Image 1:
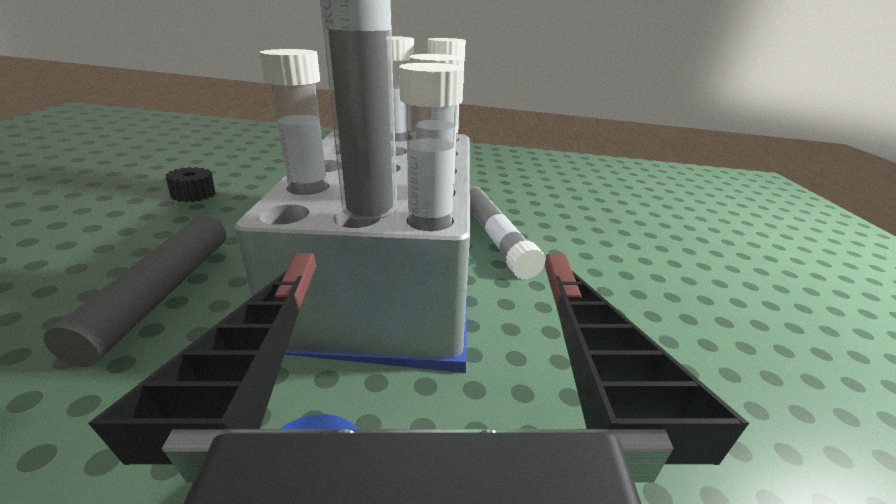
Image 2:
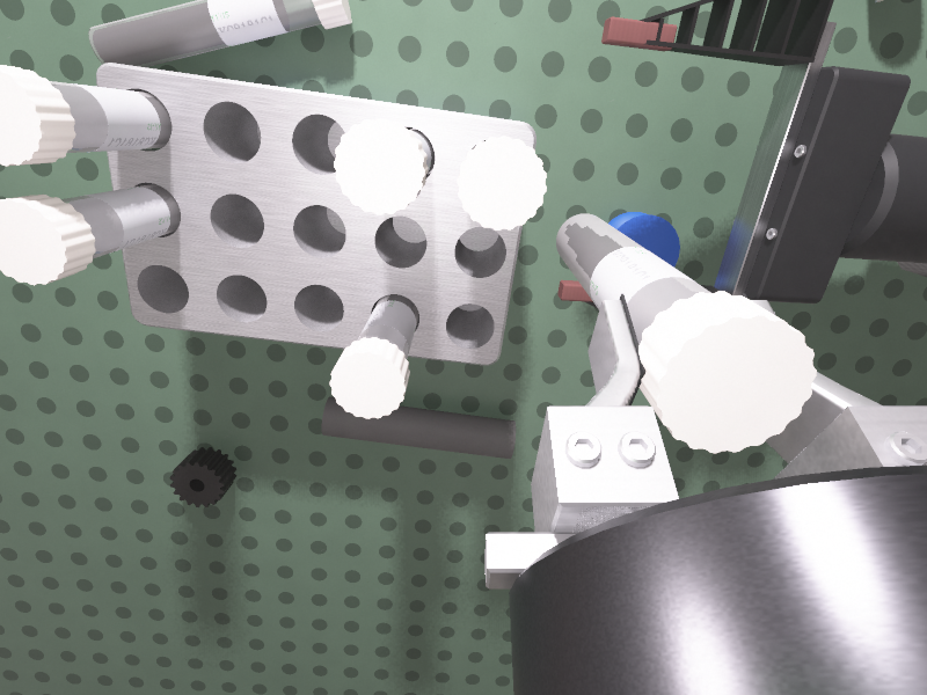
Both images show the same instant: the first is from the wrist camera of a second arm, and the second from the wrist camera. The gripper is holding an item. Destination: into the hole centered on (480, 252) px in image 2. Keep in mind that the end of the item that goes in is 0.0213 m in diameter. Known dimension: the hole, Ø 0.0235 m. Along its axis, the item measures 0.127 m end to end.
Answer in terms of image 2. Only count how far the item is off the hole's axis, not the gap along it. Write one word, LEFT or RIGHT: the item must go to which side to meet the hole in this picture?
LEFT

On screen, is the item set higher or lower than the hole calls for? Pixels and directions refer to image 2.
higher

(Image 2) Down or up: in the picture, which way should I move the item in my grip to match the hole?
down
